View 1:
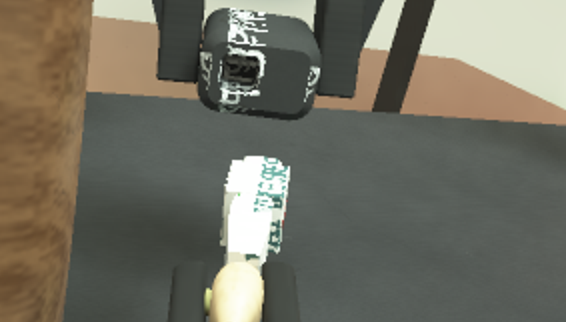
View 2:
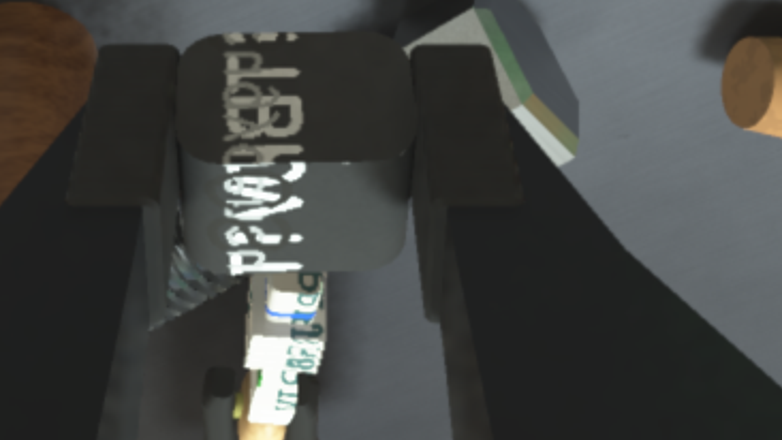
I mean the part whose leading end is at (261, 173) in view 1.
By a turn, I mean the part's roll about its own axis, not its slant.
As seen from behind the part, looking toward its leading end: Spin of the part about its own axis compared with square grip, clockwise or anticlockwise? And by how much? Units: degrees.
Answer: Clockwise, 5°
